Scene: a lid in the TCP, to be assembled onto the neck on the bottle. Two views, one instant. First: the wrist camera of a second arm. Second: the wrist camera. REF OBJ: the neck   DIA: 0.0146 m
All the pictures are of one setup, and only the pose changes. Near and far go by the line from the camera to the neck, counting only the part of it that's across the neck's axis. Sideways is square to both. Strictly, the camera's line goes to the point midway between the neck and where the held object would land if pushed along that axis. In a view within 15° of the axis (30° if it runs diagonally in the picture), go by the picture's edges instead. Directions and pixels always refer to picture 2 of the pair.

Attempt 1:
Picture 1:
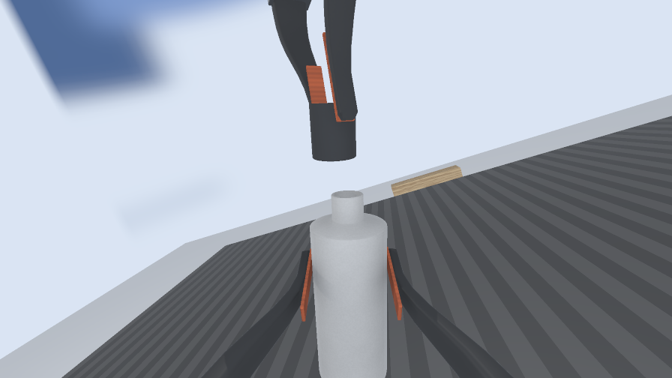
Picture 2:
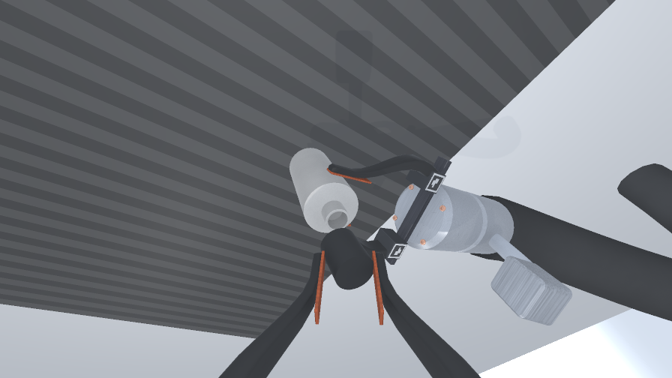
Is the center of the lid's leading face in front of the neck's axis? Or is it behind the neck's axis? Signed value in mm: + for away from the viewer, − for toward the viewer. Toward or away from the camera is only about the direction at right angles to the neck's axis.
1.7
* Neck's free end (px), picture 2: (337, 220)
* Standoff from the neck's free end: 16.7 mm

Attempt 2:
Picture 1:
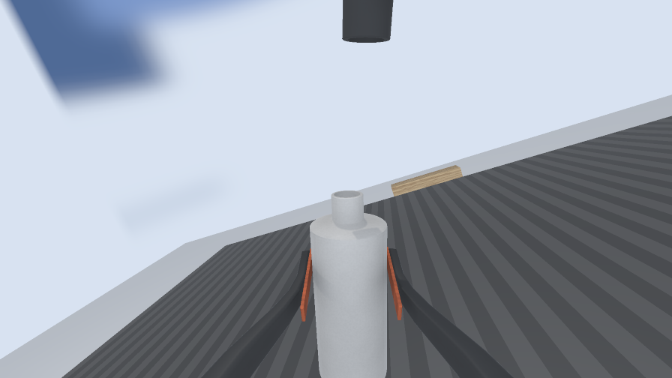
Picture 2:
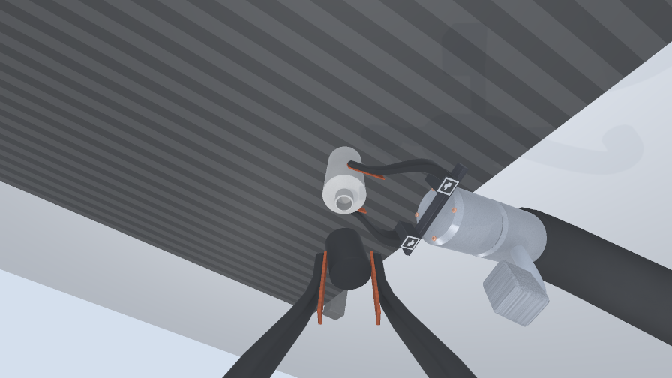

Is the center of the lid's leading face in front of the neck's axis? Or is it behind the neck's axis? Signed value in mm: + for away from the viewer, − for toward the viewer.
-10.7
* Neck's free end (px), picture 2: (344, 203)
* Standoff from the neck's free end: 64.1 mm

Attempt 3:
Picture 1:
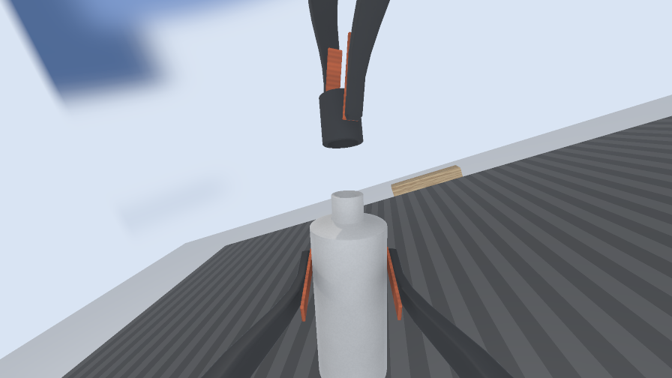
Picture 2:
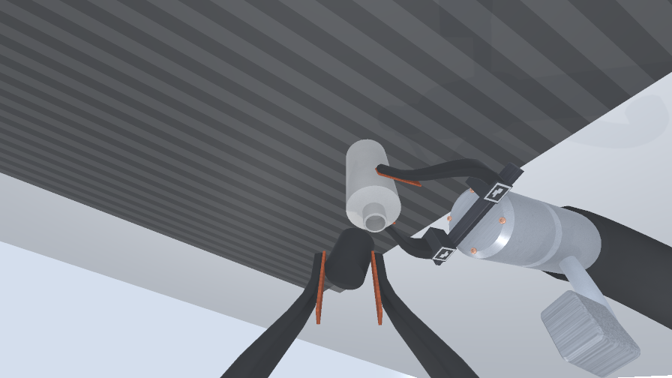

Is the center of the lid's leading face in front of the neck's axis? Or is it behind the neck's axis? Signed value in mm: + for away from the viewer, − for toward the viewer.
-5.4
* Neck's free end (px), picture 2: (375, 223)
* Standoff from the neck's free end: 21.7 mm

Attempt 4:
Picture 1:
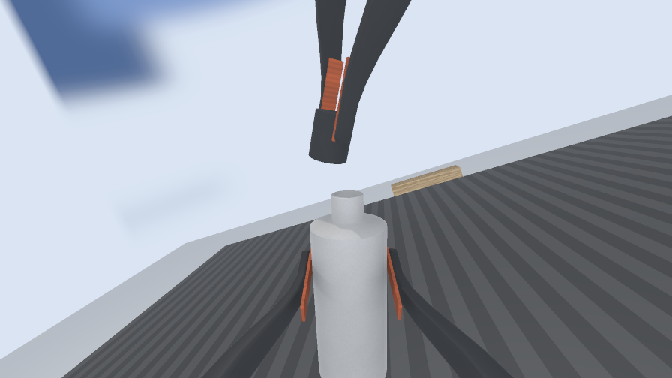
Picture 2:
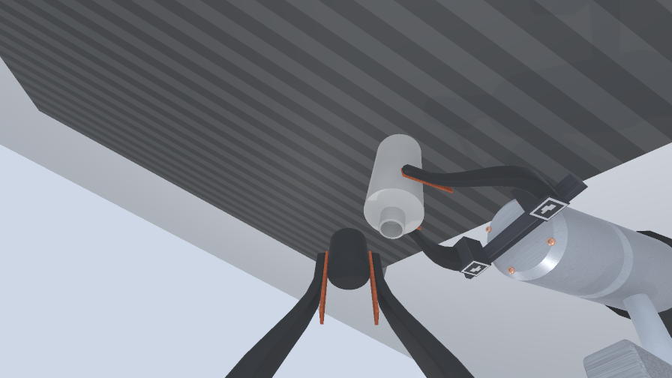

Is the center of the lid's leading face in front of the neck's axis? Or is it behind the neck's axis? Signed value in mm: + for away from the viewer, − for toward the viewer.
2.8
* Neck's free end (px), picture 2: (391, 229)
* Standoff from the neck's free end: 14.2 mm

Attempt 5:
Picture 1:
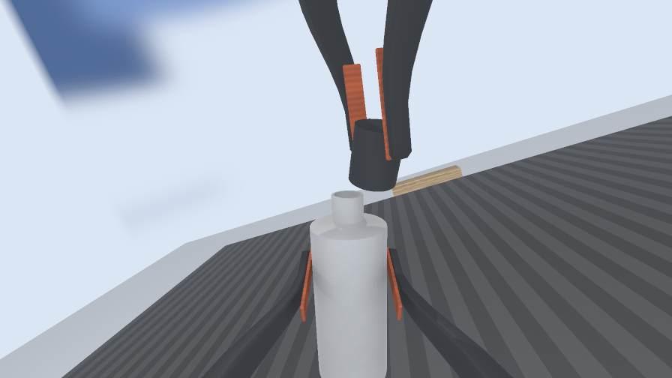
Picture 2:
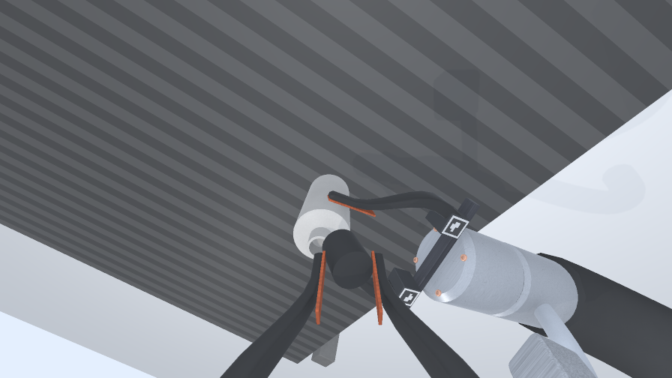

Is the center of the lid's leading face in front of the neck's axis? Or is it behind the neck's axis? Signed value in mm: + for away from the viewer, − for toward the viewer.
-7.3
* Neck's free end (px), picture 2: (319, 247)
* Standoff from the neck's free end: 7.5 mm
